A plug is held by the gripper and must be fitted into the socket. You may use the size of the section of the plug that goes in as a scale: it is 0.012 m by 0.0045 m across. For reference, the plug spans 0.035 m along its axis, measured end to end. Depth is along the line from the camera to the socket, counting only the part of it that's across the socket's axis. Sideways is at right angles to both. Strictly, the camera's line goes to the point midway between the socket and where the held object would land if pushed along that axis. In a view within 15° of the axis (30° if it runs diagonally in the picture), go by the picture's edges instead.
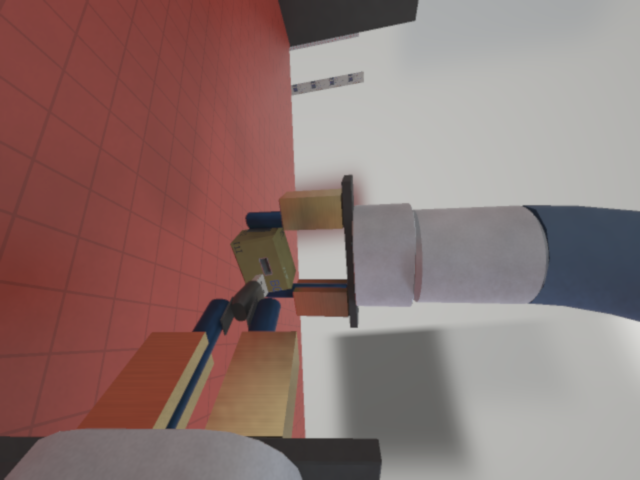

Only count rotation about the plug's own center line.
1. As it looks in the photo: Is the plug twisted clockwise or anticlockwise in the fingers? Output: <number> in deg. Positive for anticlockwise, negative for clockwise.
11.5
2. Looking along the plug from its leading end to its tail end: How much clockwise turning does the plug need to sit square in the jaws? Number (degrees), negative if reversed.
-11.5
